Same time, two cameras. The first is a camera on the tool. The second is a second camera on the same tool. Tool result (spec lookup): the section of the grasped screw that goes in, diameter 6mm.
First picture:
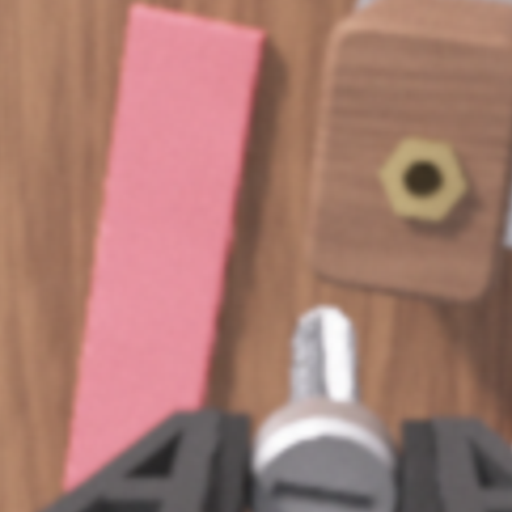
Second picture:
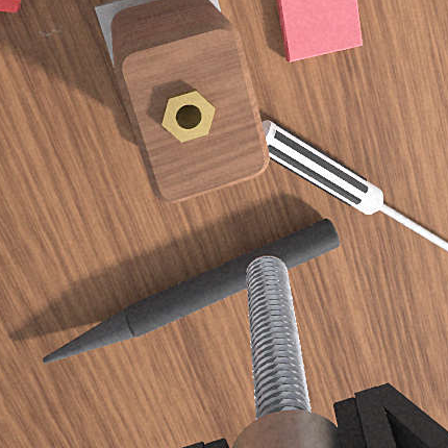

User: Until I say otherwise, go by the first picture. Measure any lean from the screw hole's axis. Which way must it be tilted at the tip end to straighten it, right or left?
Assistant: right
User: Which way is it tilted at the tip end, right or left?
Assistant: left
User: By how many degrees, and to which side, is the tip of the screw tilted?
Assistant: 10° to the left
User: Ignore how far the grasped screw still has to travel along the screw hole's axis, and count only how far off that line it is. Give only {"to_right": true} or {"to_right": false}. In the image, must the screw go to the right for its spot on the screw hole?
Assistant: {"to_right": true}
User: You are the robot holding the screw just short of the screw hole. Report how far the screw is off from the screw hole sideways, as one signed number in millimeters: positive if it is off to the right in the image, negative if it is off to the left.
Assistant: -2.4 mm
